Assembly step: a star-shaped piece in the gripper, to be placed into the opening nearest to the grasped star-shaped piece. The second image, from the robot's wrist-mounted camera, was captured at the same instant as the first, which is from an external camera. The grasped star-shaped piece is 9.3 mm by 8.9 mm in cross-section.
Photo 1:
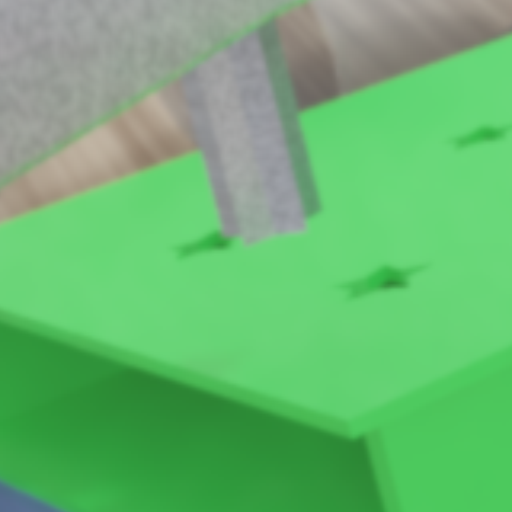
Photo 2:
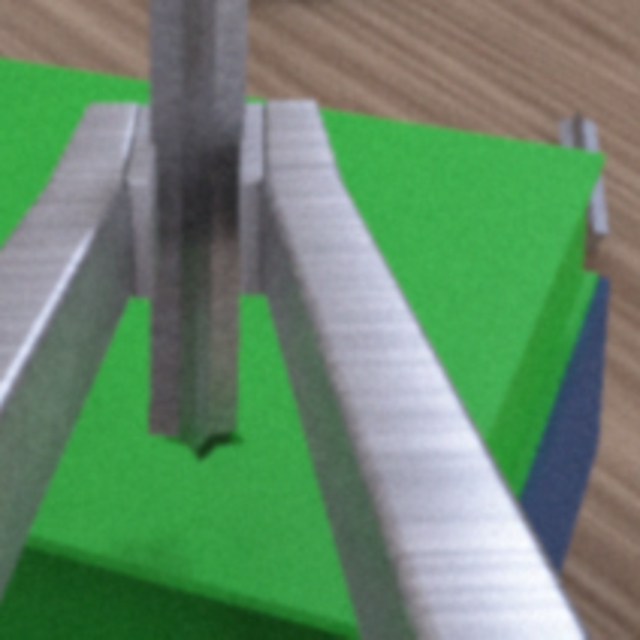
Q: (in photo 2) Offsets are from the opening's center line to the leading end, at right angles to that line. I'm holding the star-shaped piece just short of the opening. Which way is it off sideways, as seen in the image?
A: Left.
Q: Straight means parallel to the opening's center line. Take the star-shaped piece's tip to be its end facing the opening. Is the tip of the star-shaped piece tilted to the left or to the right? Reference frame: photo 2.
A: The tip is tilted to the left.
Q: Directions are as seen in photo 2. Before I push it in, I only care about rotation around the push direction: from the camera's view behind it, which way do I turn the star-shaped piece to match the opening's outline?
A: Clockwise
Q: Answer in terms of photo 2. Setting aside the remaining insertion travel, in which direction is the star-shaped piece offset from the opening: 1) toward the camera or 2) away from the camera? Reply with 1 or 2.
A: 1
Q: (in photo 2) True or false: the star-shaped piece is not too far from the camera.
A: True
